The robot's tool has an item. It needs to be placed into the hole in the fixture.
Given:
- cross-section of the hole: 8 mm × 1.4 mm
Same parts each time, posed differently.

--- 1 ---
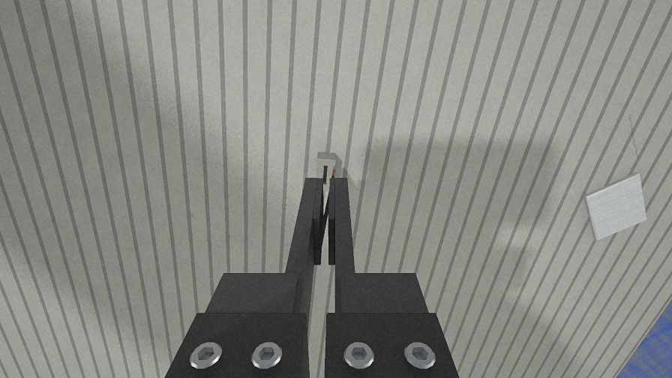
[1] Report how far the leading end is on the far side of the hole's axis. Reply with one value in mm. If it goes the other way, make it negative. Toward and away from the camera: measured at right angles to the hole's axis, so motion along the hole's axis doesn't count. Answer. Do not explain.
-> -1.3
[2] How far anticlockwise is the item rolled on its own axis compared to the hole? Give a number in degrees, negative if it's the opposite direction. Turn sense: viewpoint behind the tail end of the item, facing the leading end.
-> -1
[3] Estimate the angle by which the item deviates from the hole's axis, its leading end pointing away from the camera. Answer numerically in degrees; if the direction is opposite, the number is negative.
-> 1
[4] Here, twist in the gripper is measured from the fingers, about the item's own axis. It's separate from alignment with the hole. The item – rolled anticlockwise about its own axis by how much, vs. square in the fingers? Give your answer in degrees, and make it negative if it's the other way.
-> -6
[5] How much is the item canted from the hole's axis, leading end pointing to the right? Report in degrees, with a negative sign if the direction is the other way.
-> 6

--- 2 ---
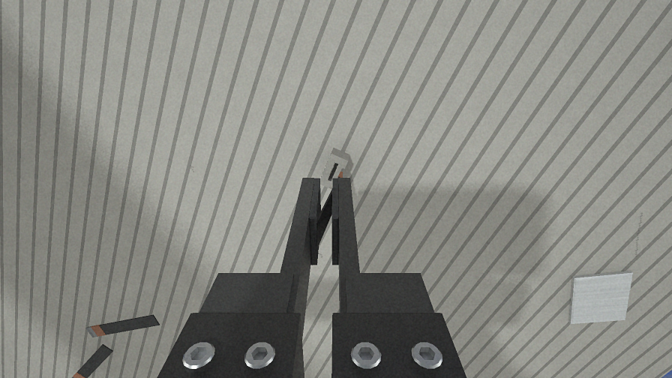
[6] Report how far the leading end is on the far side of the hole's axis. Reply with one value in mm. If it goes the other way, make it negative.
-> 0.3
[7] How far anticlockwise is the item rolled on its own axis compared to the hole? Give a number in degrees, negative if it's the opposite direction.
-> 22
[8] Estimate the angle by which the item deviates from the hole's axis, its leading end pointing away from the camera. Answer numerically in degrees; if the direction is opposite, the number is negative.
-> 1
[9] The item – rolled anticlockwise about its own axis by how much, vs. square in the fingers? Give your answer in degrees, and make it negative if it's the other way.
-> 0
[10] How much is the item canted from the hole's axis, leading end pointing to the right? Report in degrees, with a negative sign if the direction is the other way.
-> 5

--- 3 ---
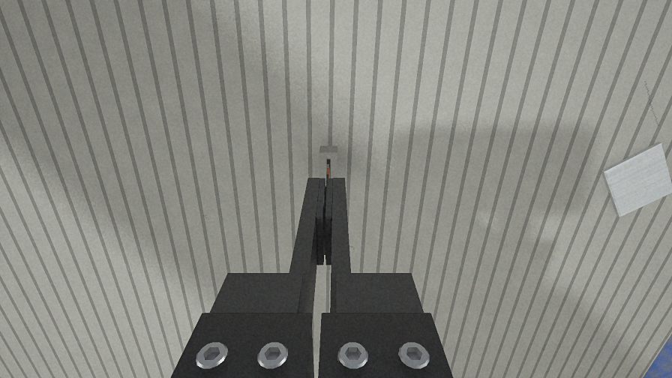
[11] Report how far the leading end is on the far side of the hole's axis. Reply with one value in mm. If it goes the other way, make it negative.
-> 0.0
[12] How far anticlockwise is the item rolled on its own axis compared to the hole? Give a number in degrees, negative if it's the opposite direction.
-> 0
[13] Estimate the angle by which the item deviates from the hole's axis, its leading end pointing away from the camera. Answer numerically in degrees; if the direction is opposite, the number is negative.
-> 0
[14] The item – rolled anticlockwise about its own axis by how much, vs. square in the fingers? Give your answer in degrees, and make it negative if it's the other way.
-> 0
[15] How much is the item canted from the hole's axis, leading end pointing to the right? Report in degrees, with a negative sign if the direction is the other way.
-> 0

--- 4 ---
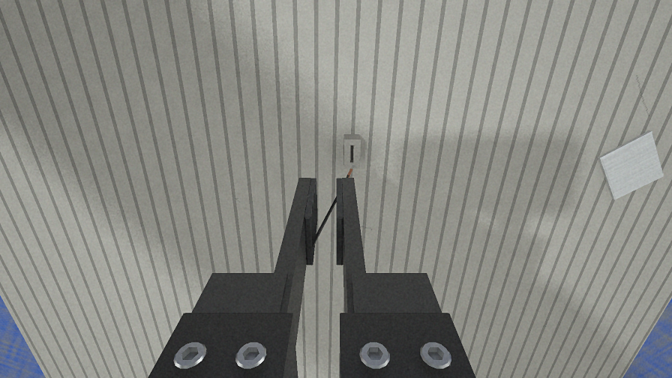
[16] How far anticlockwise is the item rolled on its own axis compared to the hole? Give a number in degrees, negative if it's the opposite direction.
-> -22
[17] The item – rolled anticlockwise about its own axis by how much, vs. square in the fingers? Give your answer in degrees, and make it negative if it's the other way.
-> -21
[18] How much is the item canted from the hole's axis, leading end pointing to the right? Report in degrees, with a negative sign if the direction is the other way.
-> 14

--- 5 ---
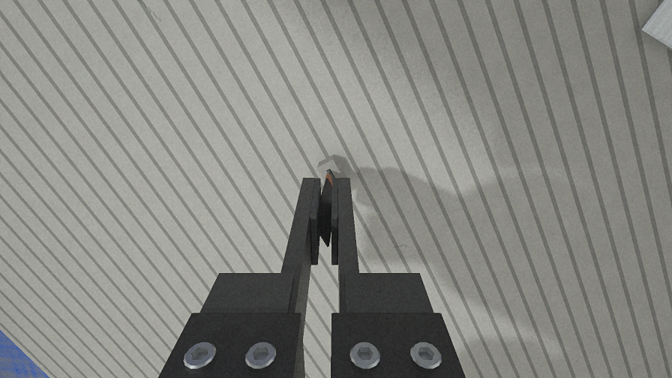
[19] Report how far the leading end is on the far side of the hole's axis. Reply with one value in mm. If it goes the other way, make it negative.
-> -0.1
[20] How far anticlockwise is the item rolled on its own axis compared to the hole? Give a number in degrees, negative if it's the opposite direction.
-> 0
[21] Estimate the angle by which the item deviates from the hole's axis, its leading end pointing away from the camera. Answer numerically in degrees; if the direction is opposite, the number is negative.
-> 0
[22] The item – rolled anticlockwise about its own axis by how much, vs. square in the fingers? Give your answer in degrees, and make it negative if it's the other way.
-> 29
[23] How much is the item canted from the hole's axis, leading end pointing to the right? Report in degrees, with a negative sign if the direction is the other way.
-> 0

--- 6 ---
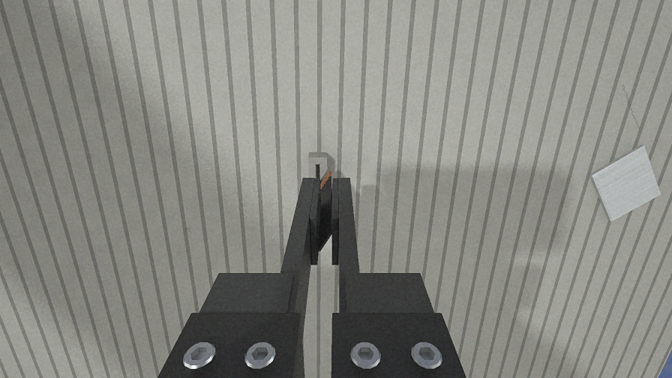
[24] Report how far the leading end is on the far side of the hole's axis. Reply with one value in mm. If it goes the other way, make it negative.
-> -0.1
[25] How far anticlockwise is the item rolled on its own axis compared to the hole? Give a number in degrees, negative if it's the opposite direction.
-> -31
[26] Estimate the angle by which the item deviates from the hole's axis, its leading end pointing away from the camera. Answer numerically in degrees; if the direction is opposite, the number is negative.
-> -4
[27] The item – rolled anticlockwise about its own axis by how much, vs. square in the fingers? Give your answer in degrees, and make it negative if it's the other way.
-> -31
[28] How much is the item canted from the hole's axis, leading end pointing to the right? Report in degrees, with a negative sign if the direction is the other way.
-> 0

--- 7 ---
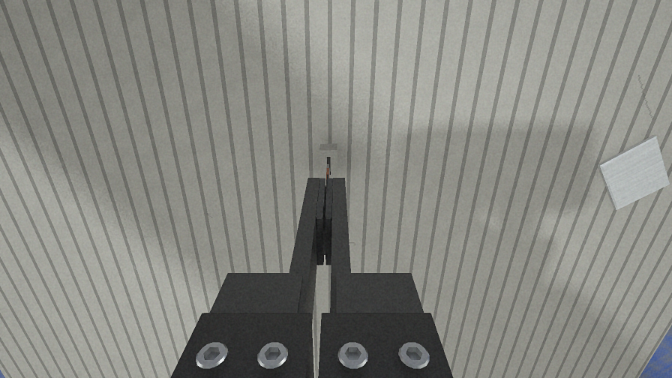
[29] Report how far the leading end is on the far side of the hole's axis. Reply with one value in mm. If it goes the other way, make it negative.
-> -0.1
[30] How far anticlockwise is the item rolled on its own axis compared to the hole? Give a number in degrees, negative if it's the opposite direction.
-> -1
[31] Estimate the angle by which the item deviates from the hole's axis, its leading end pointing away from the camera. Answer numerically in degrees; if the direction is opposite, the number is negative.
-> 0
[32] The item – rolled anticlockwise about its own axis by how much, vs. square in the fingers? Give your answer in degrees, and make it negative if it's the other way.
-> 0
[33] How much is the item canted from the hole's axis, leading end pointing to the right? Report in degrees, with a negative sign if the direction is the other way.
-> 0

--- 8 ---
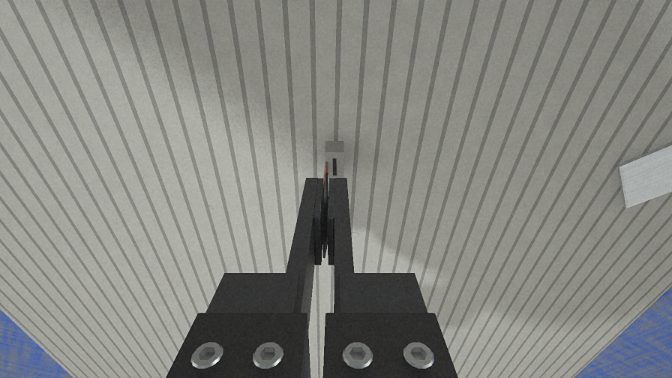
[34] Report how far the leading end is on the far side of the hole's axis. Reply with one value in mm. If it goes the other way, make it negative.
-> 0.9
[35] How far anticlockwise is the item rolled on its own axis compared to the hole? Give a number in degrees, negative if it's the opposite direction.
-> -9
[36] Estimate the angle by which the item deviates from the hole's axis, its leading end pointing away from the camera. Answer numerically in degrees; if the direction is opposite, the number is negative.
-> 9
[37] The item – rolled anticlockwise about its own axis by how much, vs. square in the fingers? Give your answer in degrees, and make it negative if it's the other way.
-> -9
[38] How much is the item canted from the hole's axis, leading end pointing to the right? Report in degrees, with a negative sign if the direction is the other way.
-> -2
